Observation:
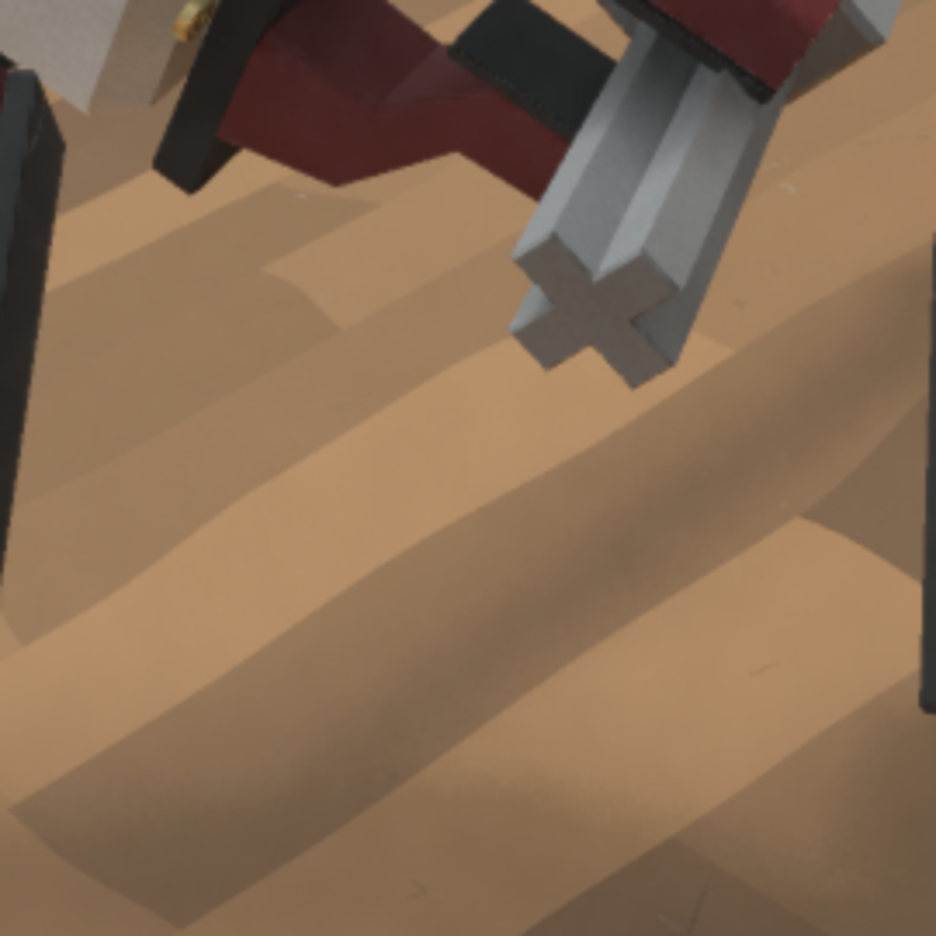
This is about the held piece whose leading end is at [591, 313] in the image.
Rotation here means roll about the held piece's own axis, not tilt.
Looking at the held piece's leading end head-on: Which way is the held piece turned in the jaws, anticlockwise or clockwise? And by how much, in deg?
clockwise, 21°
